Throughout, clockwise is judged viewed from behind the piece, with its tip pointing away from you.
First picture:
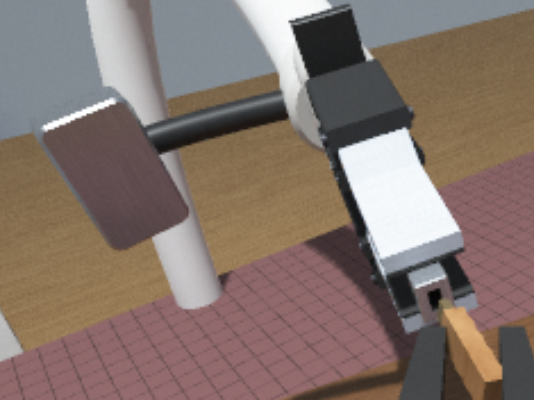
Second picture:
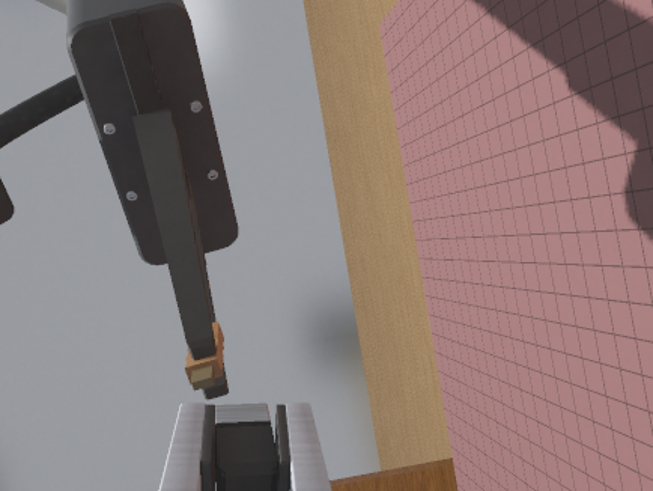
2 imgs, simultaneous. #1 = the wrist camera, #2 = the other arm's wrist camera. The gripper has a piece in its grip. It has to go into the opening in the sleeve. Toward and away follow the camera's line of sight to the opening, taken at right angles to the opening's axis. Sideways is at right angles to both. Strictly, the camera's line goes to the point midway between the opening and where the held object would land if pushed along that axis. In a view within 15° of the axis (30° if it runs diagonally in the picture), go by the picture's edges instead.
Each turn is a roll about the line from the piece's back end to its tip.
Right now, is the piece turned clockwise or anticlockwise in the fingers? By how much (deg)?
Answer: 6.4° clockwise

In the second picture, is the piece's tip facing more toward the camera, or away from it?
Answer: Toward

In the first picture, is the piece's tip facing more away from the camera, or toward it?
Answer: Away

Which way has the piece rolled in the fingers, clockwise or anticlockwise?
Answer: Clockwise
